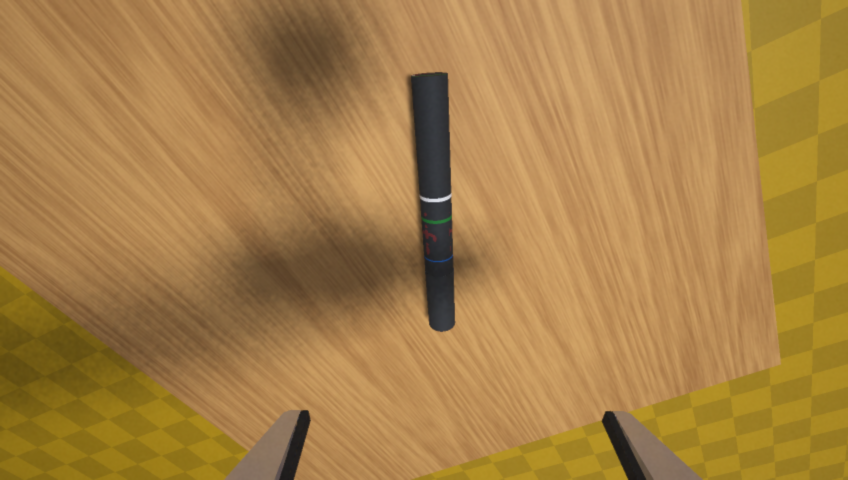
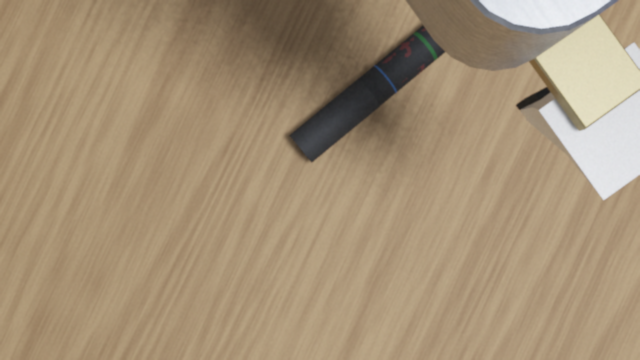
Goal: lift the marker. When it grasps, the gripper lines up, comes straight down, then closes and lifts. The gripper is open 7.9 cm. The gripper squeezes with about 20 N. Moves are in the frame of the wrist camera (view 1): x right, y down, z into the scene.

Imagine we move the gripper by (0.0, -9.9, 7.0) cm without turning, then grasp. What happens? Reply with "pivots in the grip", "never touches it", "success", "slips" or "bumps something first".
success
